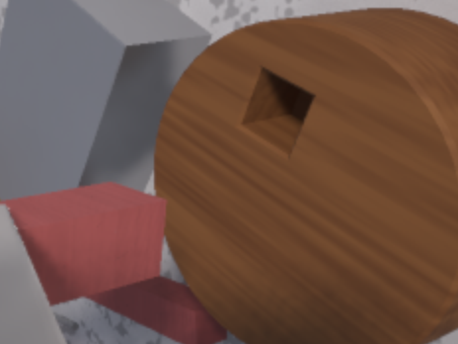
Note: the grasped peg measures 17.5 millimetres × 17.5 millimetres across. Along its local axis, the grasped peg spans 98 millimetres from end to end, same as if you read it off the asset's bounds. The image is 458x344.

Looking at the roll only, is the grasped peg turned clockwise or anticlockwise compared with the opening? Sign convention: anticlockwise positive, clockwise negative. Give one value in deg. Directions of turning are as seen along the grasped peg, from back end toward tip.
19
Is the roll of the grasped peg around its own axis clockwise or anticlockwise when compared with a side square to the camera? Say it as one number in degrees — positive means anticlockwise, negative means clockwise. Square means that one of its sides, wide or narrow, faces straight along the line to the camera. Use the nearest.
-25
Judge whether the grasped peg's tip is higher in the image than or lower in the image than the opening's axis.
Lower
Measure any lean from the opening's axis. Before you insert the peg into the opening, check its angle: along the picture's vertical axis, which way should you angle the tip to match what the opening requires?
Up
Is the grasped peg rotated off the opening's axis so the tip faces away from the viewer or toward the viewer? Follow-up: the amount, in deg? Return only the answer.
Away, 4°
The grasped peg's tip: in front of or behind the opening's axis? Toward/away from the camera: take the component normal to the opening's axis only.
In front
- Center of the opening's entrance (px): (272, 112)
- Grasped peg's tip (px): (134, 227)
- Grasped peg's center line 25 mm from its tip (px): (46, 247)
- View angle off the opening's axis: 40°
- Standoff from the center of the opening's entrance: 64.8 mm
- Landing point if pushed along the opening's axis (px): (321, 175)
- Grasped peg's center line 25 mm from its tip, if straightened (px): (43, 252)
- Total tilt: 5°
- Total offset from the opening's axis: 22.6 mm
